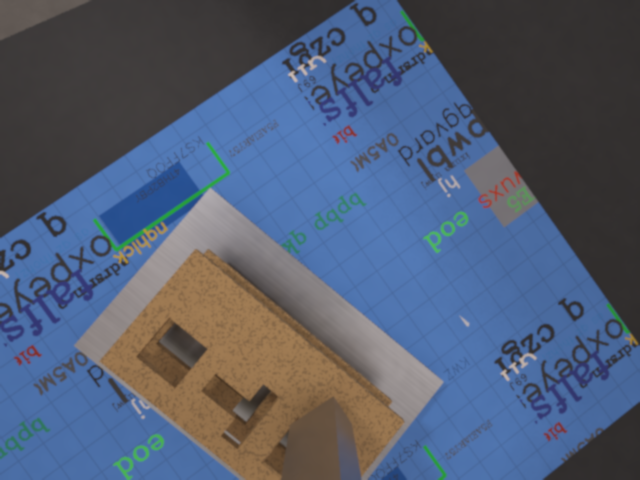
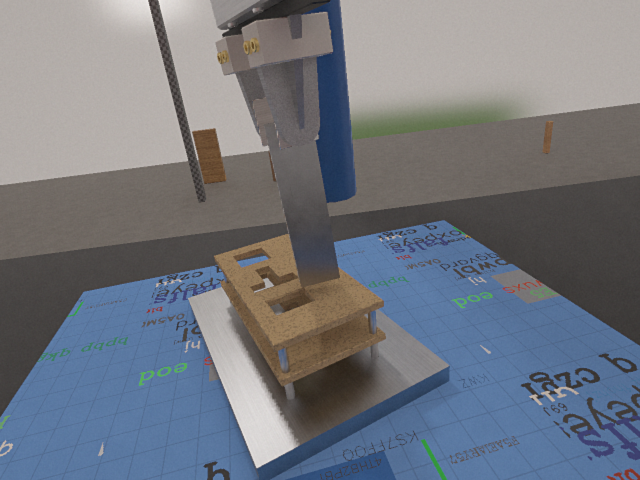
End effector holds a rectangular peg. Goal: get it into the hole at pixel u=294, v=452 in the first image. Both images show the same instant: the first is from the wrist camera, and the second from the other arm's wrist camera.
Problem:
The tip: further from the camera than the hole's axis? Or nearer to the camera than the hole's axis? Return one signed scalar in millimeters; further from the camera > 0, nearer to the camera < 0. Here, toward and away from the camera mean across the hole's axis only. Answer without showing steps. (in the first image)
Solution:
-17

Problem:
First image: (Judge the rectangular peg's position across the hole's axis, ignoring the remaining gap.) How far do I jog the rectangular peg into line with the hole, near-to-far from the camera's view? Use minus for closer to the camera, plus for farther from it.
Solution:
+17 mm

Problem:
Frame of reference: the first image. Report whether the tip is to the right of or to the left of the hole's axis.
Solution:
right

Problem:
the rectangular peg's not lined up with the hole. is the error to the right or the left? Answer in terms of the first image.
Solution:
to the right

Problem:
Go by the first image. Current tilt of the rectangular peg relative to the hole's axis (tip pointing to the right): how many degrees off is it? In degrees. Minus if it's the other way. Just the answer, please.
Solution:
3

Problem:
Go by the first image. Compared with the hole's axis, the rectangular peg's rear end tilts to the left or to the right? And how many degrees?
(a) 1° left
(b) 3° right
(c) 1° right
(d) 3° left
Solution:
d

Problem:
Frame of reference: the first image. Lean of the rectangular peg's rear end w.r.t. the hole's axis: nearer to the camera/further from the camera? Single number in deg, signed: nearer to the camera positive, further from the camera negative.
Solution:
-1

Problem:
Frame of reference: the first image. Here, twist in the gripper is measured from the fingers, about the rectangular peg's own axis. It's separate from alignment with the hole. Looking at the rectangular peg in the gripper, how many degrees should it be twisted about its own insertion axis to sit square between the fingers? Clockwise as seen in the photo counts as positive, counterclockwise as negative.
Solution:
-21°

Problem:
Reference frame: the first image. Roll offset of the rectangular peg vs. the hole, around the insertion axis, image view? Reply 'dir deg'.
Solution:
cw 17

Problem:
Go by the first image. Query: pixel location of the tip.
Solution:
(320, 424)

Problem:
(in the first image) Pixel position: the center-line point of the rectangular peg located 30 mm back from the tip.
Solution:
(321, 464)

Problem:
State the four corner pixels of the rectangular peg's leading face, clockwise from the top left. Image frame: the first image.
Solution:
(289, 424), (333, 396), (352, 424), (308, 452)

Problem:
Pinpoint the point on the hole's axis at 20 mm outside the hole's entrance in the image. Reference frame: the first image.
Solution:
(293, 478)

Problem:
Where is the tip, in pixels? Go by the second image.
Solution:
(318, 276)

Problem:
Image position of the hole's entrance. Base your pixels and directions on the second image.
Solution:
(290, 300)

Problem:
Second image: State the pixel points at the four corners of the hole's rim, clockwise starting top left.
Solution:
(266, 301), (303, 287), (315, 299), (276, 314)

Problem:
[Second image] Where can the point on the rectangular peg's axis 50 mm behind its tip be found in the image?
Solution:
(303, 203)

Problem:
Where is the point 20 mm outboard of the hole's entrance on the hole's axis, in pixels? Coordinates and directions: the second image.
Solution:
(286, 272)

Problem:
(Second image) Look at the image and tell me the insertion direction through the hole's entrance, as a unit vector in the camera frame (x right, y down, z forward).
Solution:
[0.11, 0.91, 0.40]

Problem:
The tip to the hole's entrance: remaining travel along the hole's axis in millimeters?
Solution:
8 mm

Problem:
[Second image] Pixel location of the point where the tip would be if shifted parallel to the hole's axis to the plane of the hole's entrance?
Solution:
(320, 288)

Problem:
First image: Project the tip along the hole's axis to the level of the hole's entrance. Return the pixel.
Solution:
(319, 416)
